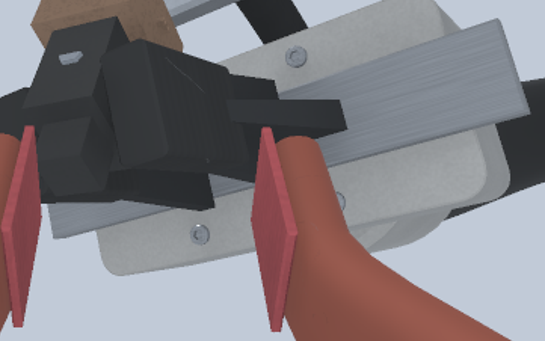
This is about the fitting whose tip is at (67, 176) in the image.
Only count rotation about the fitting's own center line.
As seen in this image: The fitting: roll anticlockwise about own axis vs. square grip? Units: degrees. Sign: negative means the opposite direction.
-11.5
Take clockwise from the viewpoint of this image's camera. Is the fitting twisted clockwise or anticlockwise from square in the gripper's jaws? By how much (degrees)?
Clockwise, 11.5°
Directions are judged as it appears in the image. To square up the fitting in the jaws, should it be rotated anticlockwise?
Yes
